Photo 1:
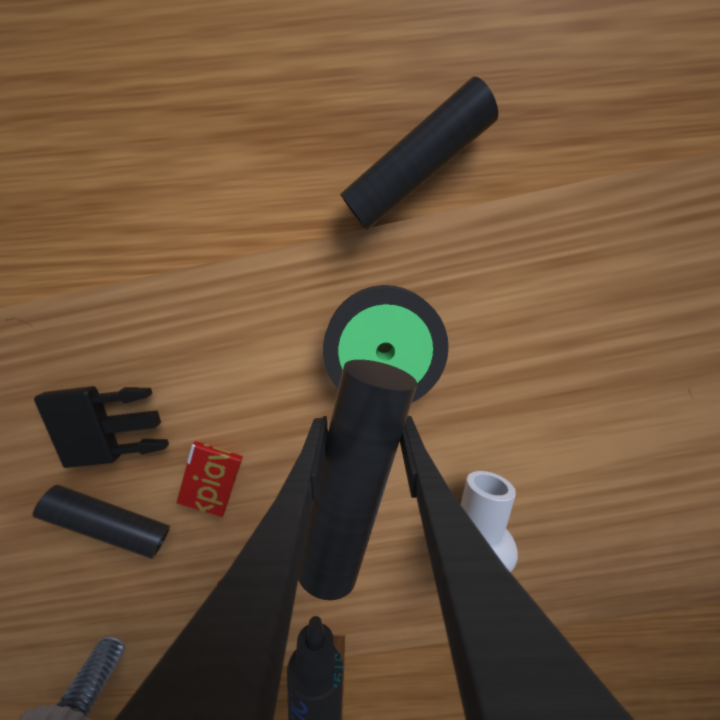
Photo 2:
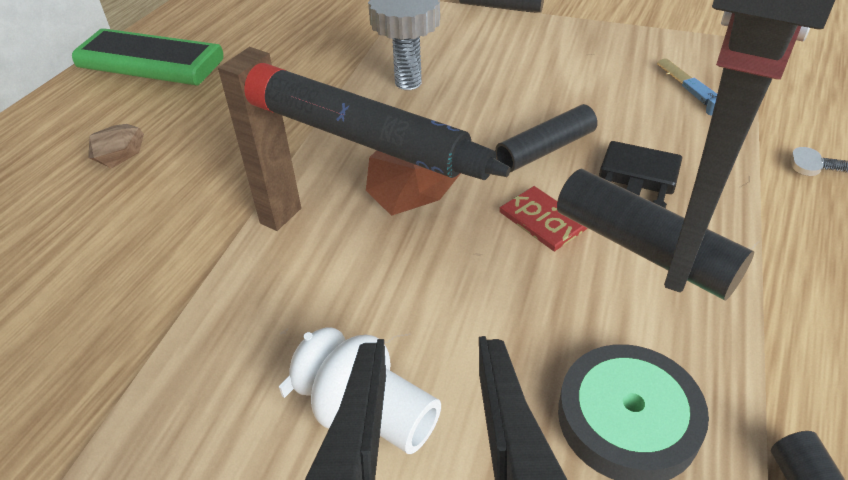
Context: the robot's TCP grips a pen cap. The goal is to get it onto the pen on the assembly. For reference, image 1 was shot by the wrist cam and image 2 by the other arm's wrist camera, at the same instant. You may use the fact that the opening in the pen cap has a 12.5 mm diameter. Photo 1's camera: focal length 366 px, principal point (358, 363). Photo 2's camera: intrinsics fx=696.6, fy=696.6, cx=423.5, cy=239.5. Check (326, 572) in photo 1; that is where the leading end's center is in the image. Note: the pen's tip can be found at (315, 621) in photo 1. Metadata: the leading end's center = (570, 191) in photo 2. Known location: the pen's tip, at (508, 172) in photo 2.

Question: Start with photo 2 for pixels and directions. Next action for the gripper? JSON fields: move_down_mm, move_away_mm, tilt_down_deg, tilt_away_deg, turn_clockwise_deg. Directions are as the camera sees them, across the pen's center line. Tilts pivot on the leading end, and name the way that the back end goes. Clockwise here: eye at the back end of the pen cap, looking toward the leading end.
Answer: {"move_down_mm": 1.0, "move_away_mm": 5.3, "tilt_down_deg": -7, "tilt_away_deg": 9, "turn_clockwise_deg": 0}
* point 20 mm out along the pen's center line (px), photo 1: (315, 567)
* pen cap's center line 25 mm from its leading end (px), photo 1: (348, 492)
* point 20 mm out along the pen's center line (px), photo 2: (563, 191)
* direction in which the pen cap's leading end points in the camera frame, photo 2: [-0.74, -0.46, 0.50]
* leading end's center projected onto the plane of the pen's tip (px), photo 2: (504, 167)
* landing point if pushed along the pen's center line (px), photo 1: (325, 637)

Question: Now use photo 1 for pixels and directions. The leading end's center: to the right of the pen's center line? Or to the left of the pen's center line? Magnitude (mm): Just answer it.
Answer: 2.9 mm right

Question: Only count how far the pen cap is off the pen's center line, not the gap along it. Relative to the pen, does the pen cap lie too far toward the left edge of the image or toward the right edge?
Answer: It lies too far toward the right edge.
